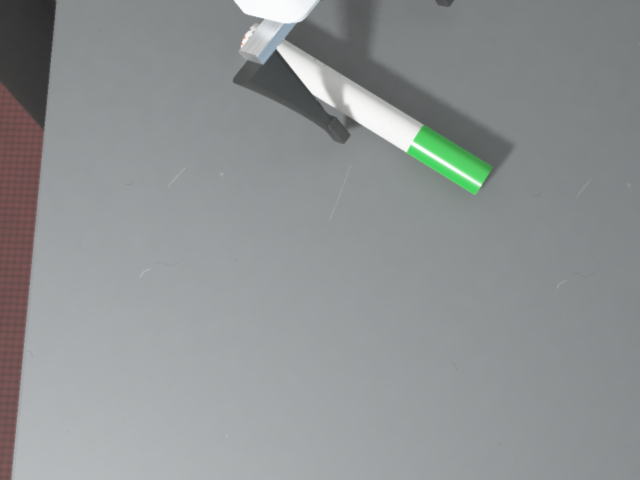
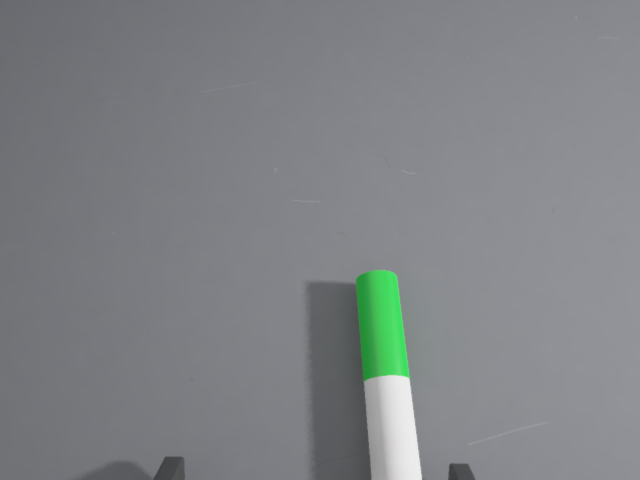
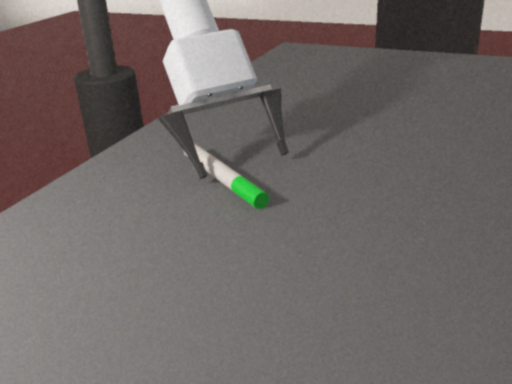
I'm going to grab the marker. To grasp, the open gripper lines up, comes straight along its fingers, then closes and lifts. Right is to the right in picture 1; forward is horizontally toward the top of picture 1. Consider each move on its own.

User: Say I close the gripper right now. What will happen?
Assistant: It's held firmly, and lifts cleanly.

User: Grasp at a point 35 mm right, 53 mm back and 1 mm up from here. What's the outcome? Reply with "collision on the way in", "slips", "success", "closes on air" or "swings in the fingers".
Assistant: success

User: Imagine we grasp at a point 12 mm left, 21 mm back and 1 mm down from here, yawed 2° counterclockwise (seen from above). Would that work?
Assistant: Yes

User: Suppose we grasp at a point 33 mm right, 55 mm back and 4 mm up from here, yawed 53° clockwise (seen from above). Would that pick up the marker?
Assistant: No

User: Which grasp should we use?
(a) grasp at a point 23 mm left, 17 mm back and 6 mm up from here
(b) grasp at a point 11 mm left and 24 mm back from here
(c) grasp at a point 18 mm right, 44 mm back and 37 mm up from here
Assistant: (b)

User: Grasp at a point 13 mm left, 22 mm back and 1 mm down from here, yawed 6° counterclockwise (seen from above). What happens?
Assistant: It's held firmly, and lifts cleanly.

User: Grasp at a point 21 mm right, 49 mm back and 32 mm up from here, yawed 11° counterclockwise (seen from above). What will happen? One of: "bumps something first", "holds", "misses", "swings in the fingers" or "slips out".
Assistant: misses

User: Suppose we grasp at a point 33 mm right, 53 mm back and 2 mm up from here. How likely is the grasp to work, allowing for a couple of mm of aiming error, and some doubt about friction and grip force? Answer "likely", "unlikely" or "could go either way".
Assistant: likely
